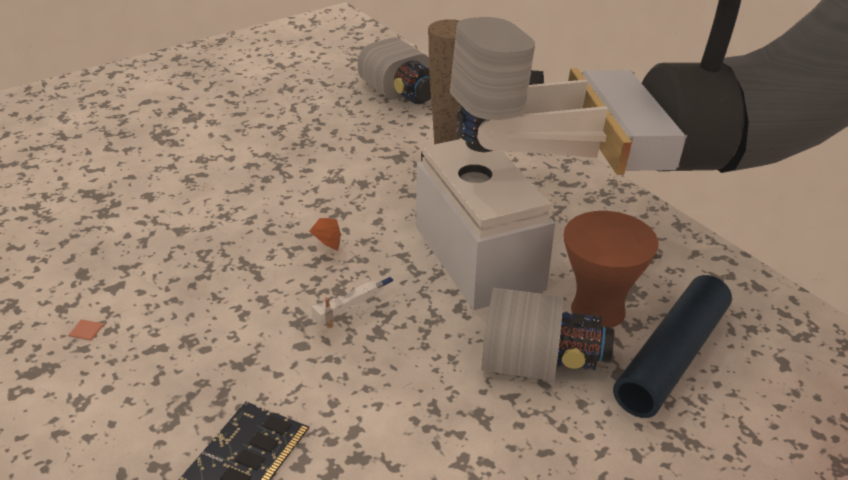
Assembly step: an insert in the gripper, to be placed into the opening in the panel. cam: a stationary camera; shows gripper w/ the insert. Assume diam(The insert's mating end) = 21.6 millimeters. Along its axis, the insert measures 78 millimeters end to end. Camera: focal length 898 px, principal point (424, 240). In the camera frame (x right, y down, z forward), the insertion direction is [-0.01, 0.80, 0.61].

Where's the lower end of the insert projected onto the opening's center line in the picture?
(476, 143)
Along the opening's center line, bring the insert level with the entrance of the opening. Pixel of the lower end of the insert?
(479, 175)
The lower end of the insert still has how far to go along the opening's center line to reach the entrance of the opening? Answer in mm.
24.2 mm
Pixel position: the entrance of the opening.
(475, 173)
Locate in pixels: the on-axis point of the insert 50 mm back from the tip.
(489, 76)
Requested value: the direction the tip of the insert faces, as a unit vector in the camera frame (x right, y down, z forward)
[-0.08, 0.82, 0.57]
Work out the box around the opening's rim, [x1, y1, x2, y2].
[459, 165, 491, 182]
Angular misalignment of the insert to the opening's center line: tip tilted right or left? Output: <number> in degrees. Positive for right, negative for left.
-4
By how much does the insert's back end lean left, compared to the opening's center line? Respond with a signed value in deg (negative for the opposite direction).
-4
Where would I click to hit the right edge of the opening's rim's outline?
(491, 174)
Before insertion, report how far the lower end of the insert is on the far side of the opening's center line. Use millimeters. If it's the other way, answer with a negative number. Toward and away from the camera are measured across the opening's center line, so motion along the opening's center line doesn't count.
-1.5
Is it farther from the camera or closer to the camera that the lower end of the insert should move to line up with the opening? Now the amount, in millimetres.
farther, 1.5 mm
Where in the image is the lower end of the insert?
(481, 144)
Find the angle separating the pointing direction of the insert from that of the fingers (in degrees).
90°
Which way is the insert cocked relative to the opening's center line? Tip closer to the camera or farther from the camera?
closer
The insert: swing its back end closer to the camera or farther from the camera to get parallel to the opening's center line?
closer
